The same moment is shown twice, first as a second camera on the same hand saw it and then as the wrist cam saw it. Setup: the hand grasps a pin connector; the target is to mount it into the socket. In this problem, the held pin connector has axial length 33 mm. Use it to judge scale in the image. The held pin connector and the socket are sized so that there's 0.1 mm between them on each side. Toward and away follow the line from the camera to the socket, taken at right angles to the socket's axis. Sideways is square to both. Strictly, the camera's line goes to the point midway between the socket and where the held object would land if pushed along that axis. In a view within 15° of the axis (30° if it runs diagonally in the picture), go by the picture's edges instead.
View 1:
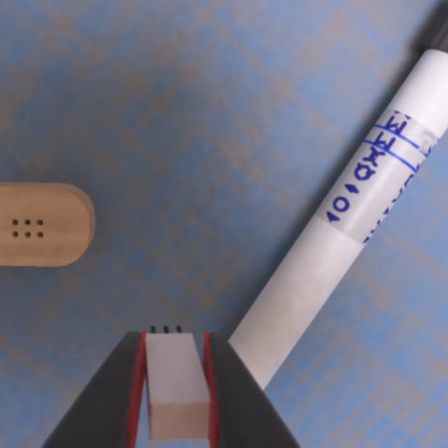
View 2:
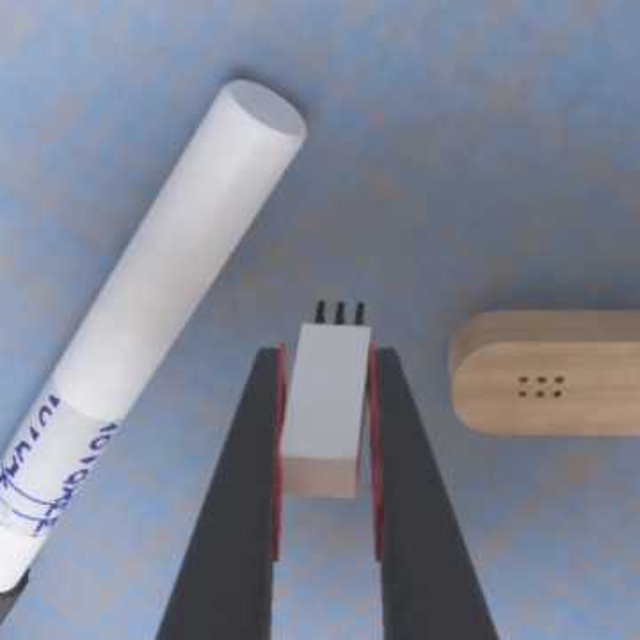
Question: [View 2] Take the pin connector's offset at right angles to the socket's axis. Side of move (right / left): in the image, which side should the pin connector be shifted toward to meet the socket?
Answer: Right
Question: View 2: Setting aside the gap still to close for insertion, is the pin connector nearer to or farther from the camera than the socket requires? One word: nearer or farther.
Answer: nearer
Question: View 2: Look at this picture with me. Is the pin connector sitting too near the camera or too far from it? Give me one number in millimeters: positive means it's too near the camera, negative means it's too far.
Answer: +22.9 mm
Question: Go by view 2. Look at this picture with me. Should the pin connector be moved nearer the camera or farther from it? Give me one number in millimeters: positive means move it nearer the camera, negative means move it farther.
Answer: -22.9 mm
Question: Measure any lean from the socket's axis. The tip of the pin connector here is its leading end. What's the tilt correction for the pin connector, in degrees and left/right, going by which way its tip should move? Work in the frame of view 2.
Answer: 4.9° left
